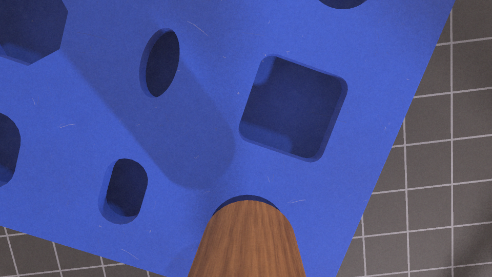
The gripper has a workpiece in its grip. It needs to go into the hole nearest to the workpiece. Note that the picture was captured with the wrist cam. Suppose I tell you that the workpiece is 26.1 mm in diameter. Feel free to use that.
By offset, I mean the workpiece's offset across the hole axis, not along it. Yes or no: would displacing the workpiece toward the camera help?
No

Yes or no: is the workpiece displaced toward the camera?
Yes
